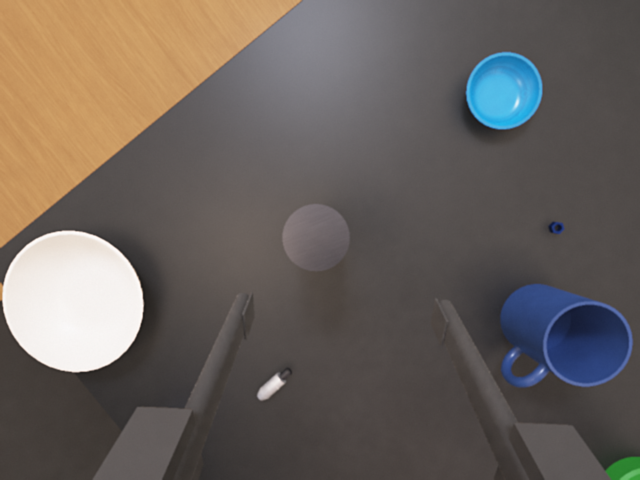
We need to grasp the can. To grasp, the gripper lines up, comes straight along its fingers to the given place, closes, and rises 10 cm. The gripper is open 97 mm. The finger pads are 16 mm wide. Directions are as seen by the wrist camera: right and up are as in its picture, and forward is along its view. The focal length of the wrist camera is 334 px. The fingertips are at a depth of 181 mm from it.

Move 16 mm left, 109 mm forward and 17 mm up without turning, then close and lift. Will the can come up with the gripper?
No

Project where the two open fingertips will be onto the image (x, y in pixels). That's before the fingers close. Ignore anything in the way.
(260, 261) and (371, 264)

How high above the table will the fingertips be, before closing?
107 mm
